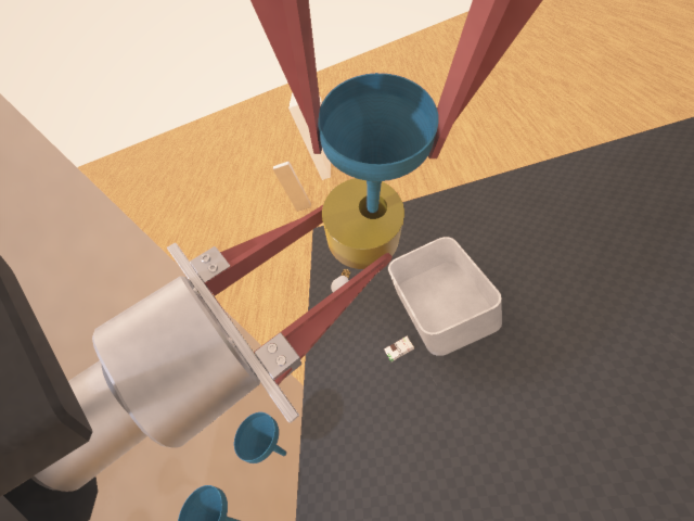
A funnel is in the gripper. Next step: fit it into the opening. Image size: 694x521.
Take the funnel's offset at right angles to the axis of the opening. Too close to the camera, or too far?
Too close.

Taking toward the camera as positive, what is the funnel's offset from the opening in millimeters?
1.7 mm
